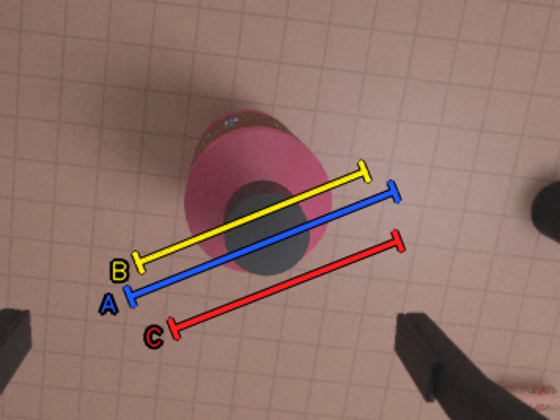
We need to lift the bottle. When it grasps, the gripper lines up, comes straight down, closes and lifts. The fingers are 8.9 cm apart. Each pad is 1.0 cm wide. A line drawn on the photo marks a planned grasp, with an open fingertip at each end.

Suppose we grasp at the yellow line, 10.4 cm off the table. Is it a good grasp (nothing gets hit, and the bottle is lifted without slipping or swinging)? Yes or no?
Yes
